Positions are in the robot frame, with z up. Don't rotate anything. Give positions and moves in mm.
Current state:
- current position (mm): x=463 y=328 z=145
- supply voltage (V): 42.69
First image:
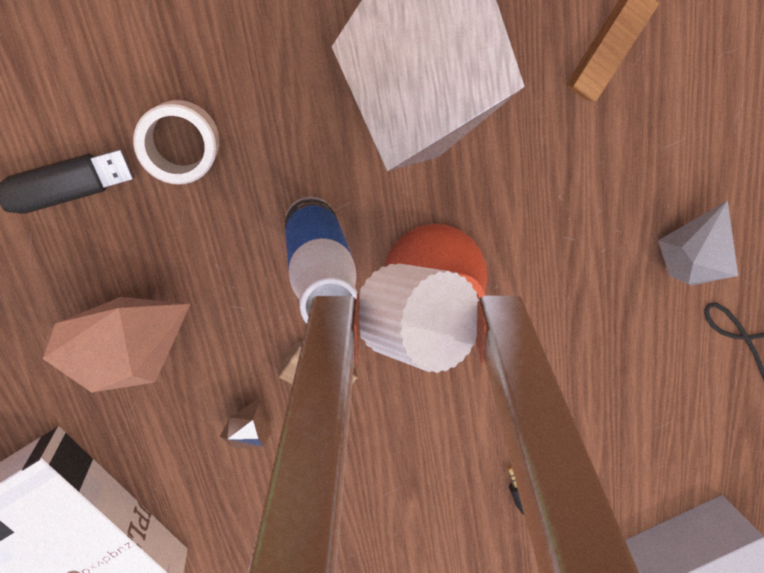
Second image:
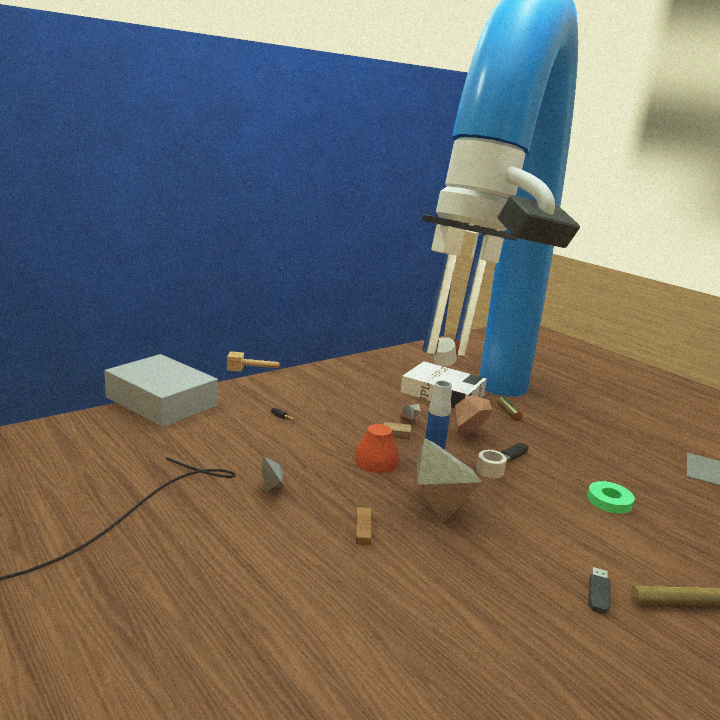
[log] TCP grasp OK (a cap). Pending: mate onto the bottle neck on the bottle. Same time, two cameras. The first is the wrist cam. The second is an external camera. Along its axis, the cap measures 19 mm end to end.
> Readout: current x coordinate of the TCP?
463 mm
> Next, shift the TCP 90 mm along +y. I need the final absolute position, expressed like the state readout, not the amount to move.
x=463 y=418 z=145
